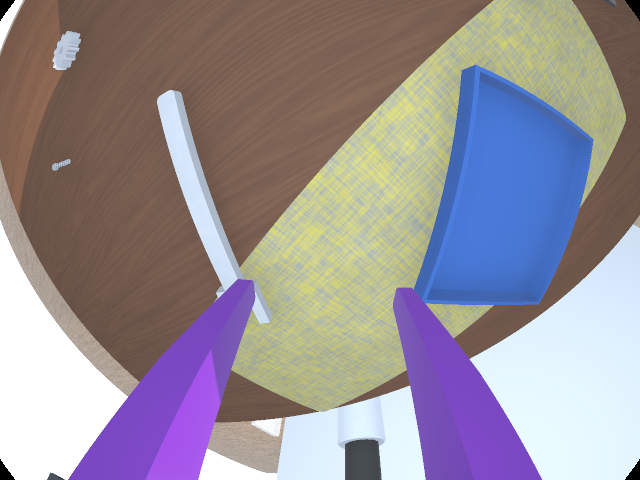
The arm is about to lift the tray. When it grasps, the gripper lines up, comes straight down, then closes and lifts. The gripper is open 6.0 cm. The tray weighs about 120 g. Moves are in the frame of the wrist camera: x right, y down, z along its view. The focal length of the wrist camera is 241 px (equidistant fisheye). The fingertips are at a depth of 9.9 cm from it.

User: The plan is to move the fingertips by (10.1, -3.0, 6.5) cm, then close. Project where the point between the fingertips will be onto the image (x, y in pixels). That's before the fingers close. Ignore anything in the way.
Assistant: (454, 229)

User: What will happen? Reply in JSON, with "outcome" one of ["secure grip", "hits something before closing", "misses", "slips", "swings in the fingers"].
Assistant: {"outcome": "secure grip"}
